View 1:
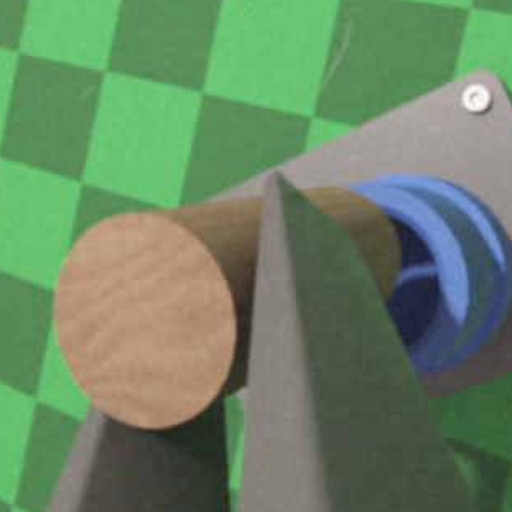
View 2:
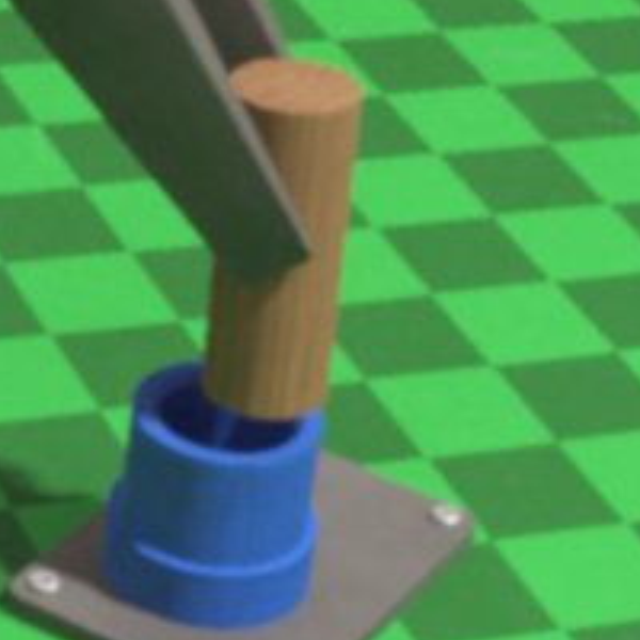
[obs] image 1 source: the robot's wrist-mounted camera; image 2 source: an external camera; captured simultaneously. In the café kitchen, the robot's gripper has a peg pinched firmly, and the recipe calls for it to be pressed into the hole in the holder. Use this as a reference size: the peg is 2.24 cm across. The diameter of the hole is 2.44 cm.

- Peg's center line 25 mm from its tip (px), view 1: (270, 276)
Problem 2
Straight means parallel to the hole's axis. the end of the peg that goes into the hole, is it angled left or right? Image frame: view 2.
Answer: right
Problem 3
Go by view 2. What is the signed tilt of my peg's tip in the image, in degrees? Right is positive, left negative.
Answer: 2°
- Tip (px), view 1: (333, 254)
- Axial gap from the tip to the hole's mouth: 7.2 mm
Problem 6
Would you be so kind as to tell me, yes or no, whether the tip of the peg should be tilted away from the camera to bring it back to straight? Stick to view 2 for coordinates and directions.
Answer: Yes
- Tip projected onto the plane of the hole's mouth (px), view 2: (259, 421)
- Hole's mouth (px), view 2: (227, 411)
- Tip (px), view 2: (264, 387)
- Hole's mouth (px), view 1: (365, 284)
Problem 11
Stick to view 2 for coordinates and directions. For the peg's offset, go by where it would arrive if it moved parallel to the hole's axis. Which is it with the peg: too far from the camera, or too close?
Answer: Too close to the camera, 1.9 mm.
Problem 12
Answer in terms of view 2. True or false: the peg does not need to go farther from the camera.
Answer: False
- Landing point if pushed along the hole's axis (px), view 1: (348, 252)
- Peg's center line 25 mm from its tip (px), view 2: (278, 260)
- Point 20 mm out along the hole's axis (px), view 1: (322, 295)
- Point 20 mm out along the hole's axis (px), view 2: (242, 314)
